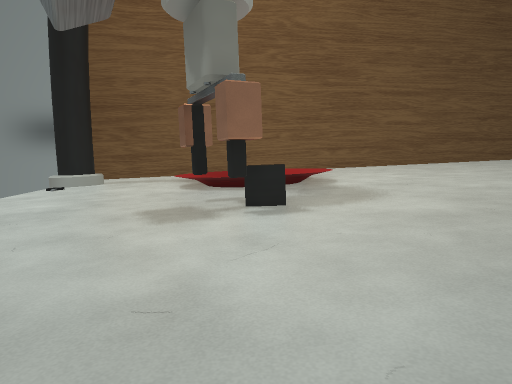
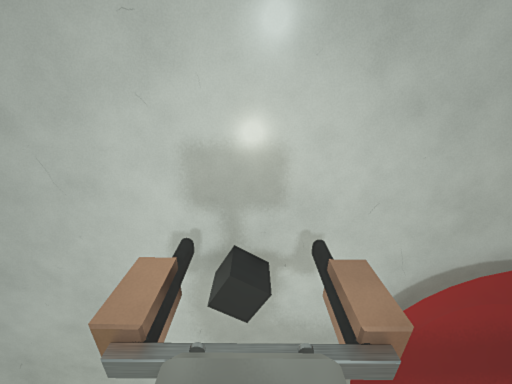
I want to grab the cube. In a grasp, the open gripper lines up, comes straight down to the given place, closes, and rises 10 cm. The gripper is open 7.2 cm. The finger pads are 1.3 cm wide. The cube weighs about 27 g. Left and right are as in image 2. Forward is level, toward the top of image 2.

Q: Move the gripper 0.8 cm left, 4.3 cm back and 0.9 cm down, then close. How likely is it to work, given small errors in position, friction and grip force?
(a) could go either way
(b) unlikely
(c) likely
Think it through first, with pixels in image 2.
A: Open fingertips: [193, 286] and [292, 287]
Their height above the table: 1.6 cm
Way in: clear.
The fingers overlap it by 1.5 cm from their tips.
Width at the pads: 3.8 cm
Once gripped, the pads press on it about 10° from head-on.
Weight: about 27 g
Center of mass: [240, 282], 0.5 cm horizontally from the middle of where it's gripped
The pads can hold that.
Answer: c
